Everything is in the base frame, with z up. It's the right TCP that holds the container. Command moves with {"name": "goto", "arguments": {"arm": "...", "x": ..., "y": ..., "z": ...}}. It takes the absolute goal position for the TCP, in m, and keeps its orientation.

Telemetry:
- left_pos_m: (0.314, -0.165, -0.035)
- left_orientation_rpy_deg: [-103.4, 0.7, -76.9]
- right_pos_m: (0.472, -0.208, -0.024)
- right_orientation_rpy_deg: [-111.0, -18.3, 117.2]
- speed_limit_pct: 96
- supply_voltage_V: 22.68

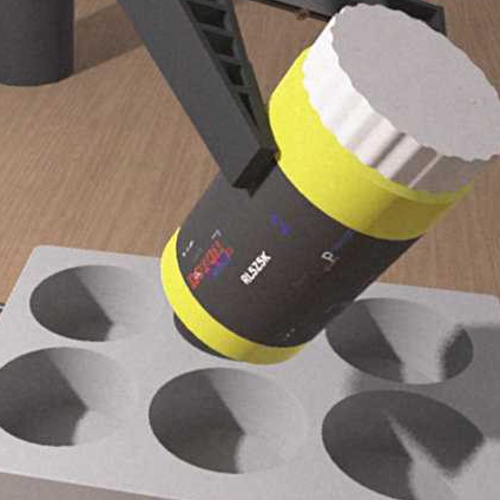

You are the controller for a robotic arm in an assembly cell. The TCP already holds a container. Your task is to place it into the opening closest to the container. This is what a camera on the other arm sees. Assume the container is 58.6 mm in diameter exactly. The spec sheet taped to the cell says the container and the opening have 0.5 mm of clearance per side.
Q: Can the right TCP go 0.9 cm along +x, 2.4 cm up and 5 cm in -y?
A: {"name": "goto", "arguments": {"arm": "right", "x": 0.481, "y": -0.258, "z": 0.000}}

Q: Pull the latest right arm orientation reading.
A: [-111.0, -18.3, 117.2]
